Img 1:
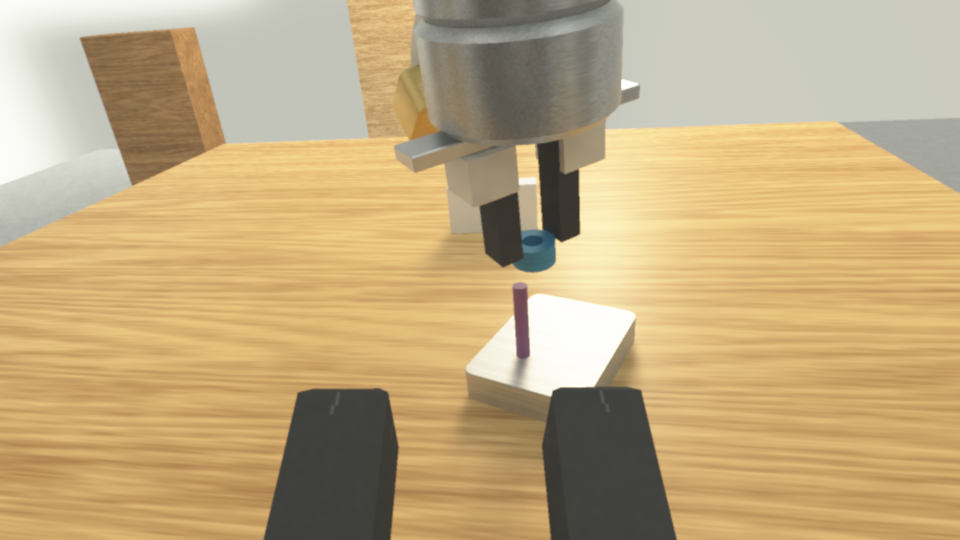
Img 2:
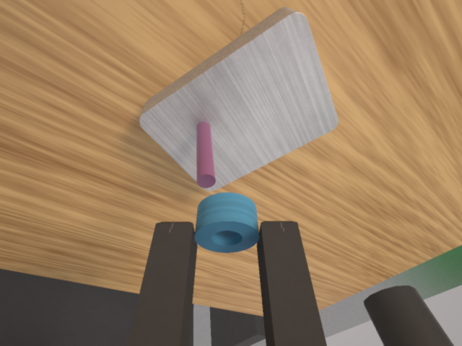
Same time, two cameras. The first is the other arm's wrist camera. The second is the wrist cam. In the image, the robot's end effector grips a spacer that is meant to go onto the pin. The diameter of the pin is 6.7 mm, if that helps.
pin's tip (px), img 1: [519, 285]
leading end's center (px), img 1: [534, 260]
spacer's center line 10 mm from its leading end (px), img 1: [532, 241]
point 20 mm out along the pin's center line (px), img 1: [517, 244]
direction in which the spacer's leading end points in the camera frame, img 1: [0.11, 0.83, 0.55]
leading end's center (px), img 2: [226, 210]
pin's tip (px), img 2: [206, 181]
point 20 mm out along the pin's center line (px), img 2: [208, 227]
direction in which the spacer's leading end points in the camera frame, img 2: [-0.01, -0.72, 0.69]
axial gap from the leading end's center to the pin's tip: 11.5 mm
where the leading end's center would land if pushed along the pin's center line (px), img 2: [223, 185]
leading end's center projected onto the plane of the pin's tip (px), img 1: [535, 284]
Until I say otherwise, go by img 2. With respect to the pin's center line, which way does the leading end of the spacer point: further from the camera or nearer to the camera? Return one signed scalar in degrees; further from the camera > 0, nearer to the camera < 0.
-5
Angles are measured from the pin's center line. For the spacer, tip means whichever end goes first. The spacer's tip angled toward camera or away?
toward
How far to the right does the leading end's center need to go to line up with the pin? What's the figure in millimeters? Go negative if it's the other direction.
-6.1
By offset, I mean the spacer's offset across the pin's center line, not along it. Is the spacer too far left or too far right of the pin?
right
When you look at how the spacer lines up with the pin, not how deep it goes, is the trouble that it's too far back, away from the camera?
Yes
